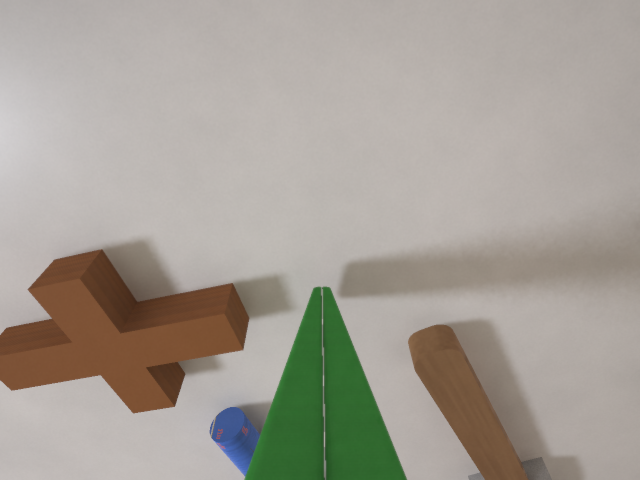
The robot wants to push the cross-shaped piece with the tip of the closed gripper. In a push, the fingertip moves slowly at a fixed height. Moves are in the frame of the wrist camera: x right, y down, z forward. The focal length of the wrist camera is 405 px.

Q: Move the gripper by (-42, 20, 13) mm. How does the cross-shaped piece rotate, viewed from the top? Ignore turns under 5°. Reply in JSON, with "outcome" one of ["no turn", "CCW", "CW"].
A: {"outcome": "CW"}

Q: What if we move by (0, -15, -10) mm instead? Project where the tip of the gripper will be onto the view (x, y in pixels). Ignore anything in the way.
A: (322, 253)

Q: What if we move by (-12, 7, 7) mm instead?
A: (288, 316)

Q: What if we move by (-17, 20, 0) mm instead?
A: (272, 359)
